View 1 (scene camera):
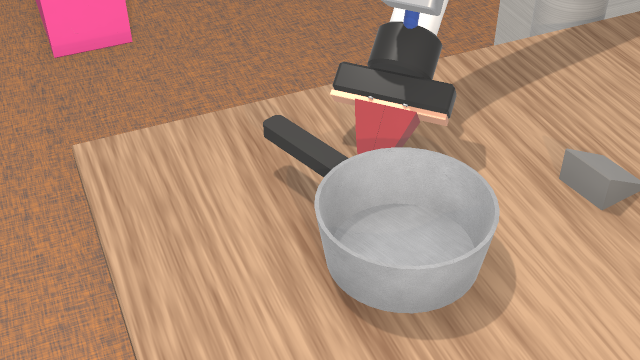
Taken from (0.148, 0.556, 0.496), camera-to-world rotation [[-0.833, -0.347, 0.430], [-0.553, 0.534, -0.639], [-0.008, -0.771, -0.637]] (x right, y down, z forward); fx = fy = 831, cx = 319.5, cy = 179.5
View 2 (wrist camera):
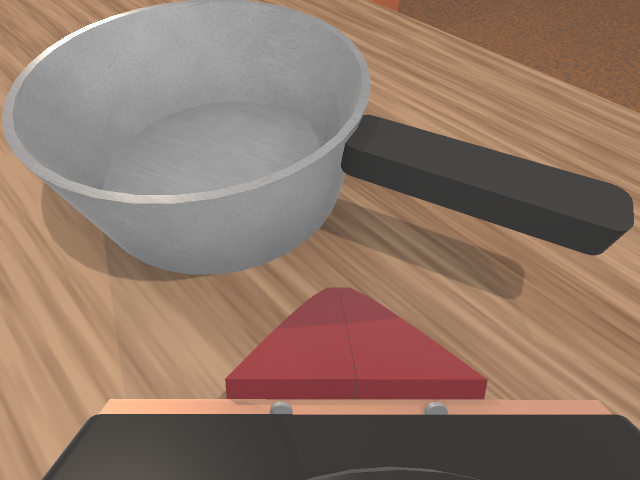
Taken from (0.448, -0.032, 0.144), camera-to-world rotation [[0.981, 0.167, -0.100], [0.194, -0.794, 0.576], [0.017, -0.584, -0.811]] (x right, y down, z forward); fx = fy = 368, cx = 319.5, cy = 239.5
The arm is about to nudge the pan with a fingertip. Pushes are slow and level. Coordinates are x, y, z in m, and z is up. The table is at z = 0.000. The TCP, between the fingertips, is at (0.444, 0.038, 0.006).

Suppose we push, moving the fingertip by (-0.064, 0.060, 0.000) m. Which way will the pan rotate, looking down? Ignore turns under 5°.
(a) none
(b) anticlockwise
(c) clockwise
a

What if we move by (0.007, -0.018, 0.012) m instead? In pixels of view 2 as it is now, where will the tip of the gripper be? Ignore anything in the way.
(350, 333)
